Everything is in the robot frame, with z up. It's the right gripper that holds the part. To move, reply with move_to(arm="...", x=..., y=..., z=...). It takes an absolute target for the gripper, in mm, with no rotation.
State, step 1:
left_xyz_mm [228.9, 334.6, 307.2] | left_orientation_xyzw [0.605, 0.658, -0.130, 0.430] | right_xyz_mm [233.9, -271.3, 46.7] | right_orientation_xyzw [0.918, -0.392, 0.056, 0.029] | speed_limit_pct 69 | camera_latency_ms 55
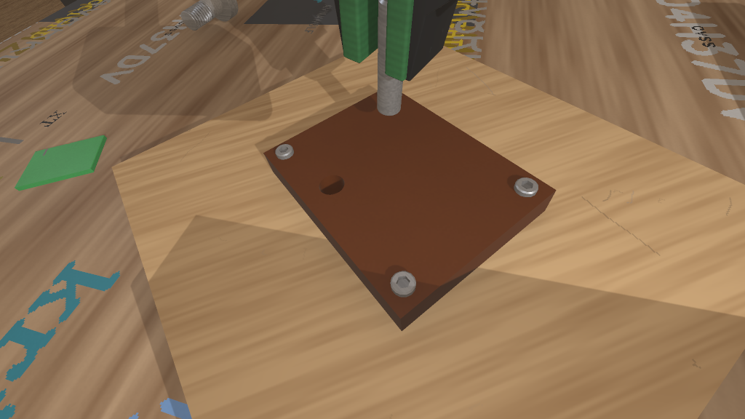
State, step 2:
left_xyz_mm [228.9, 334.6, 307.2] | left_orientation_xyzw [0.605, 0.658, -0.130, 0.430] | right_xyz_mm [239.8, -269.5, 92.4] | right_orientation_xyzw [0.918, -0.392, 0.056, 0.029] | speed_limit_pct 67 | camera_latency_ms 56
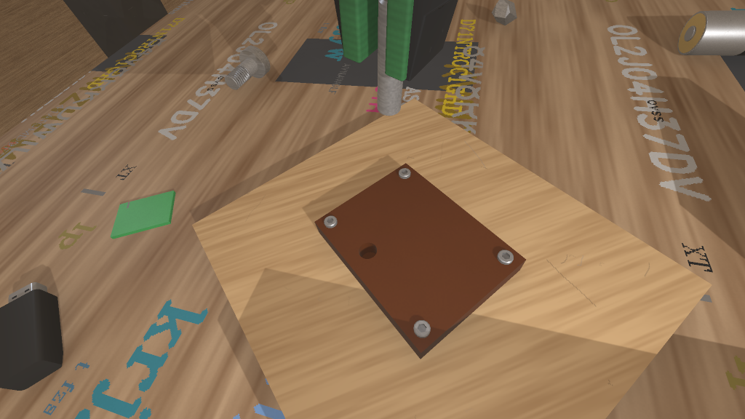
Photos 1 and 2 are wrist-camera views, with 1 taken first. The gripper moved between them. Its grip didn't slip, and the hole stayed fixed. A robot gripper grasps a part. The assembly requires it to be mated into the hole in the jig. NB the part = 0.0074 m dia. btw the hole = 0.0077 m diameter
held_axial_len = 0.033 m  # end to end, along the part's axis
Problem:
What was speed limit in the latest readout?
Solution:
67%
